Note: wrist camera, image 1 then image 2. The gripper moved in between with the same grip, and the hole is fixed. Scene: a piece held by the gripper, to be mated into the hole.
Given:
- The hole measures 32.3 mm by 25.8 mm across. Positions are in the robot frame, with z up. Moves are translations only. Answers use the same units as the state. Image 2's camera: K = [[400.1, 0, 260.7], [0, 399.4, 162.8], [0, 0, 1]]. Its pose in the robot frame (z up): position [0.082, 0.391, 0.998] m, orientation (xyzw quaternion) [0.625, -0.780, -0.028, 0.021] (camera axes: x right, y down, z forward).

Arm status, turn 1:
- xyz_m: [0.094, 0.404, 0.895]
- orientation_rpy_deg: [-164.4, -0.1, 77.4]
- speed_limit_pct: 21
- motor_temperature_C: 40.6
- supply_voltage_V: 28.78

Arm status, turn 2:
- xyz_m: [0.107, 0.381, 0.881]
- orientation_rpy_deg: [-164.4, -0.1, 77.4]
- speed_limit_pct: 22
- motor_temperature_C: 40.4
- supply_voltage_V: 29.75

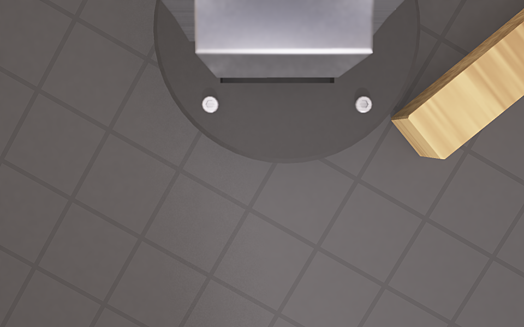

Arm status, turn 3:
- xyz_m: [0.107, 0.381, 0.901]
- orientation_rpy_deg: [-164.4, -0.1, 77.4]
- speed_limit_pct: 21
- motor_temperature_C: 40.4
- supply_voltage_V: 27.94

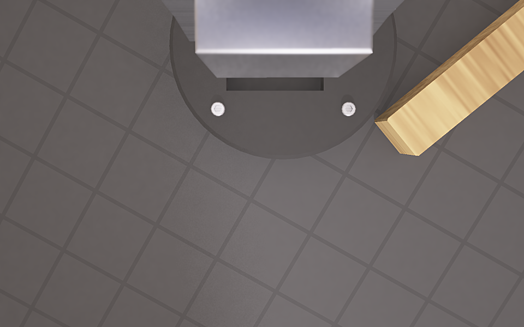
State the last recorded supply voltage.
27.94 V
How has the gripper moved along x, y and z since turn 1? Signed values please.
[0.013, -0.023, 0.006]
